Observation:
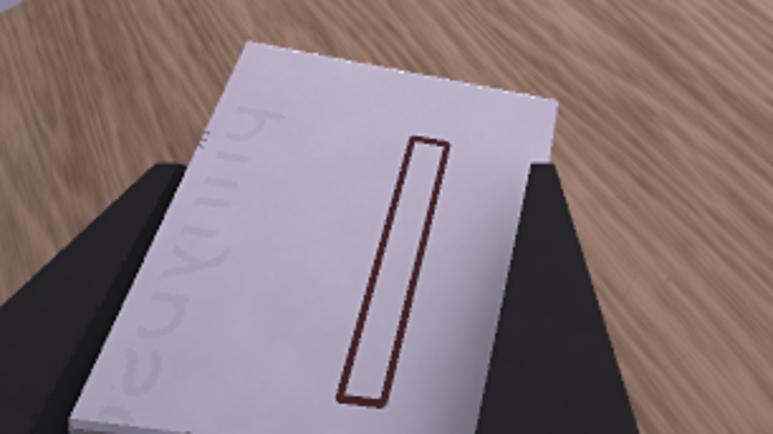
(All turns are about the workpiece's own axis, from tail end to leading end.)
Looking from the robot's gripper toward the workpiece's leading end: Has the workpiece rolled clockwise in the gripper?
yes

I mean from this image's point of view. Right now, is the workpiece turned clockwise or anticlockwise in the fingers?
clockwise

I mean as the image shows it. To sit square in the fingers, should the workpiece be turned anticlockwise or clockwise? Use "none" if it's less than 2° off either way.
anticlockwise

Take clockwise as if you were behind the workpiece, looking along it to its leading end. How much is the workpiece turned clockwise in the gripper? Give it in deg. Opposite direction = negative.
+19
